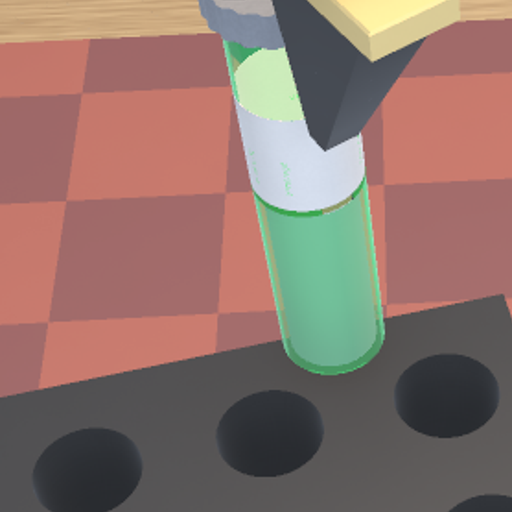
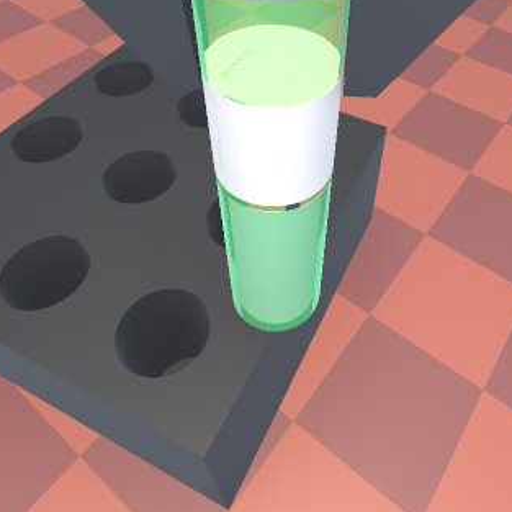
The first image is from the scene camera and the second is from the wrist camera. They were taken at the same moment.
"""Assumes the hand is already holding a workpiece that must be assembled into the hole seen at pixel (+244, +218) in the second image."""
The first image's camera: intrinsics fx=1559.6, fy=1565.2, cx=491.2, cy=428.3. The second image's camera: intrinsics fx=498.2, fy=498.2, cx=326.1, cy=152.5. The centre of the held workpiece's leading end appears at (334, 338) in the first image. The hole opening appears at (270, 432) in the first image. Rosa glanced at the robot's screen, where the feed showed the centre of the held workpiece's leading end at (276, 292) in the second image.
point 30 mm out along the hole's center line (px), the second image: (236, 150)

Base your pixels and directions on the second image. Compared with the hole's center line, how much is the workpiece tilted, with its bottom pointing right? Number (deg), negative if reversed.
-1
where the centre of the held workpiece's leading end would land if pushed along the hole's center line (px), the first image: (334, 342)
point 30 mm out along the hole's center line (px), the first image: (251, 347)
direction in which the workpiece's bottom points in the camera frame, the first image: [0.03, 0.61, 0.79]

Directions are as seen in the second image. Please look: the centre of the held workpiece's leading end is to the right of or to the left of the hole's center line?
right

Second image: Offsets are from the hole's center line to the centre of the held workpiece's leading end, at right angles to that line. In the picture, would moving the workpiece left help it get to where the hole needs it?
Yes

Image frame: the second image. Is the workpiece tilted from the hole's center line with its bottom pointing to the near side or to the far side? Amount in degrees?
0°

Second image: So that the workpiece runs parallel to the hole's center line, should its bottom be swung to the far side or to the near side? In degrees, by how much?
0°
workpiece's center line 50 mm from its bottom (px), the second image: (274, 169)

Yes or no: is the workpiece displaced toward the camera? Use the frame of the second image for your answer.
Yes

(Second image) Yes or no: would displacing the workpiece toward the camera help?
No
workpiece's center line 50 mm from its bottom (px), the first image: (309, 180)
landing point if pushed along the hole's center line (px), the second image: (276, 295)
